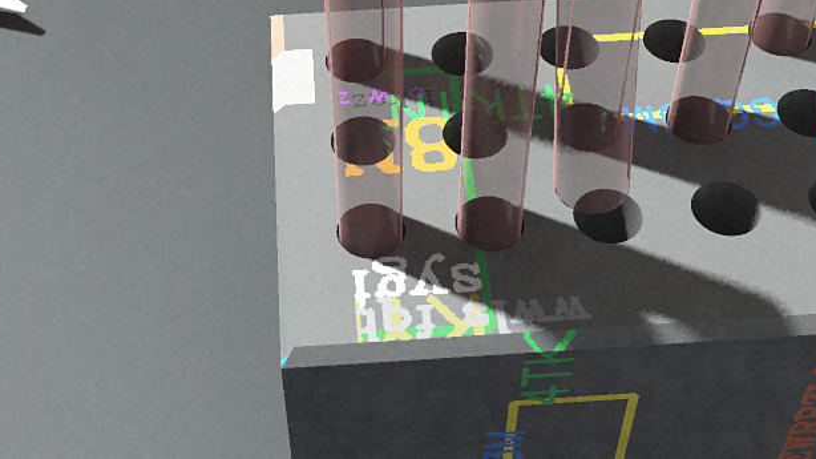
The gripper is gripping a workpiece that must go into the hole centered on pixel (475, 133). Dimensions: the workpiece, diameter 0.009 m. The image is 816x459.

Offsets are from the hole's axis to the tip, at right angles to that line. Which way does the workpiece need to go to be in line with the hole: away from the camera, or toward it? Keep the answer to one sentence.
It needs to go away from the camera.
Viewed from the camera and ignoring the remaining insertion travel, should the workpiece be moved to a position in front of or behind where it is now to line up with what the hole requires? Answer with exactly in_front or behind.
behind
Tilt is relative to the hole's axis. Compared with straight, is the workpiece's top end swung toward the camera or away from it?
The top end is swung away from the camera.
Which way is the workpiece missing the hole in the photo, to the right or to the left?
It's missing it to the right.
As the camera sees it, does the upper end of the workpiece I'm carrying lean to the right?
No
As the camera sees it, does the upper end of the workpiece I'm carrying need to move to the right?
Yes
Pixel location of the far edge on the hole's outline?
(478, 109)
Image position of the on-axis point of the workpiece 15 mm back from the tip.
(595, 91)
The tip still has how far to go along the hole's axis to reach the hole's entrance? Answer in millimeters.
25.8 mm
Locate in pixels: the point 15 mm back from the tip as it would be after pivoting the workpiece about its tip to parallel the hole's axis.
(604, 105)
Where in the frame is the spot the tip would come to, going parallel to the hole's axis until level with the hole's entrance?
(571, 312)
